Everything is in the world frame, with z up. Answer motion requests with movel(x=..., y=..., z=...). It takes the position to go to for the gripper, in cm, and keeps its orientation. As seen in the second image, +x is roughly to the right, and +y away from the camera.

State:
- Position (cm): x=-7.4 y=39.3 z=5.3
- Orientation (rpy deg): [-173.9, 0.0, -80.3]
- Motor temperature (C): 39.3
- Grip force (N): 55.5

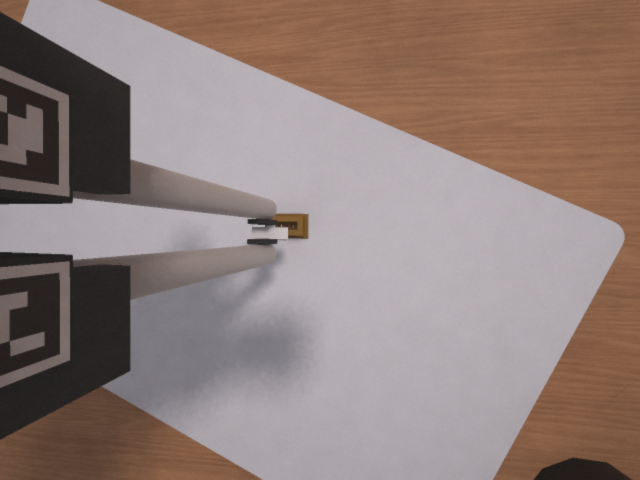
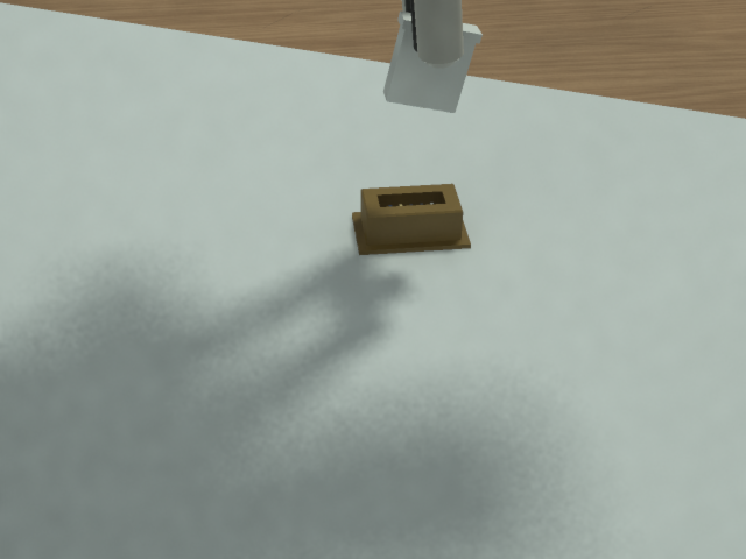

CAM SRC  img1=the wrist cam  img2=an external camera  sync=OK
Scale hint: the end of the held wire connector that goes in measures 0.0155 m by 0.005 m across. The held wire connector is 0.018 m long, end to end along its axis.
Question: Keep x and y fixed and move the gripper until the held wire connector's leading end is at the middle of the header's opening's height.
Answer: movel(x=-7.4, y=39.3, z=2.4)
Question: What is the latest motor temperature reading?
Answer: 39.3 C
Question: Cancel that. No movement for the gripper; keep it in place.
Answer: movel(x=-7.4, y=39.3, z=5.3)
